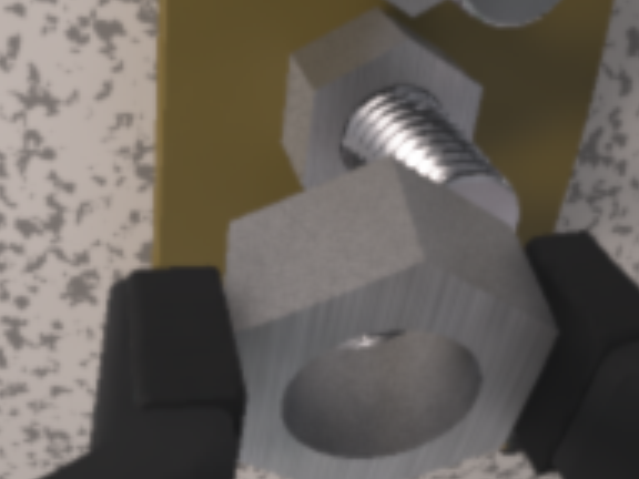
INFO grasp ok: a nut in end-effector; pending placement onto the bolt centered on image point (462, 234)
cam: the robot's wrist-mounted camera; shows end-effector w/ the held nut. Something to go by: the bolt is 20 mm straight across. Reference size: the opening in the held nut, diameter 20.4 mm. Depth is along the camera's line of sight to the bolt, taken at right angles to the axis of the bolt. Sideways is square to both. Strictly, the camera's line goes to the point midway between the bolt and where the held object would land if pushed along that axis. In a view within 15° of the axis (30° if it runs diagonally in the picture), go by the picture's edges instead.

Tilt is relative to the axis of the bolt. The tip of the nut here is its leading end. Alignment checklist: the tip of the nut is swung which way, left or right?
right
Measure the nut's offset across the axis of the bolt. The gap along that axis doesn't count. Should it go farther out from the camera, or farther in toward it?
Farther out from the camera, 17.2 mm.
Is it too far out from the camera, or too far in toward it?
Too far in toward the camera, 17.2 mm.
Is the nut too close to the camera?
Yes.
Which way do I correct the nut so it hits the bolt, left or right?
right
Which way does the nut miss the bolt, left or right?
left
